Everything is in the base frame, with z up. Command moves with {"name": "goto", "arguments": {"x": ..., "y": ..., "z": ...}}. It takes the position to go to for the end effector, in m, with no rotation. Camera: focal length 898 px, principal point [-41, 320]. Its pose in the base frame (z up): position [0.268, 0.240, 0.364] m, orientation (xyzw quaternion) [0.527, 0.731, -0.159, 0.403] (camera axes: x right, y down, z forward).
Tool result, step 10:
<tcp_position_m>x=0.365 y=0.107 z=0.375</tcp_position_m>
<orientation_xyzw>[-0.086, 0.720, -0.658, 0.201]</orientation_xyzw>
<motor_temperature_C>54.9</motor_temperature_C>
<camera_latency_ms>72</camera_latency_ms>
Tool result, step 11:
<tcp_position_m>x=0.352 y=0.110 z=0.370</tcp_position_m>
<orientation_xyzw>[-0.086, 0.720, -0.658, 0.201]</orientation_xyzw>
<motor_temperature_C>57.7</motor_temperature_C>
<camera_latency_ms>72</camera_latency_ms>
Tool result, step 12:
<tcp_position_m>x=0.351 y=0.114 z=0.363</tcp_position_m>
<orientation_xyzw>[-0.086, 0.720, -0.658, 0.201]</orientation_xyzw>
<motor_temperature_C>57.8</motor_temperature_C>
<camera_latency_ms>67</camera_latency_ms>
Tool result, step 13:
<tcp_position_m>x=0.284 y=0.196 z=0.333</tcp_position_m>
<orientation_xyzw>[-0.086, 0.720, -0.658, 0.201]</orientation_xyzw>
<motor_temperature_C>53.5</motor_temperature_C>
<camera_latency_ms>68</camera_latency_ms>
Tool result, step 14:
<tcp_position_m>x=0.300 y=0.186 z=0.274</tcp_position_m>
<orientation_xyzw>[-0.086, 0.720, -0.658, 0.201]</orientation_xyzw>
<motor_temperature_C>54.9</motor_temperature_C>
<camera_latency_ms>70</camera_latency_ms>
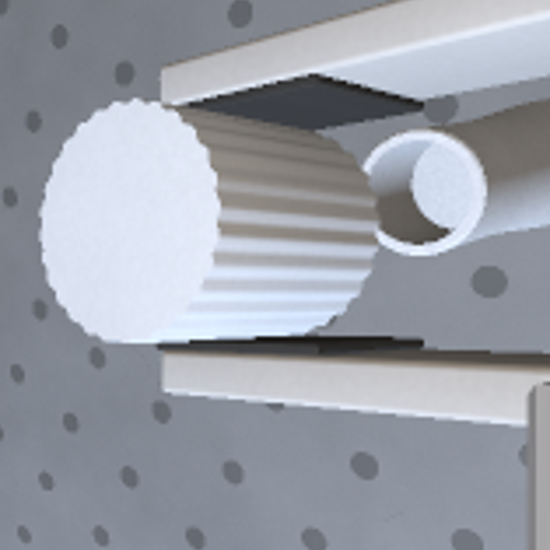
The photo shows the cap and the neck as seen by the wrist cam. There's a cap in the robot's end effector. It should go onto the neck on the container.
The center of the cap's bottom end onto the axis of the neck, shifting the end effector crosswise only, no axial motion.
{"name": "goto", "arguments": {"x": 0.299, "y": 0.185, "z": 0.274}}
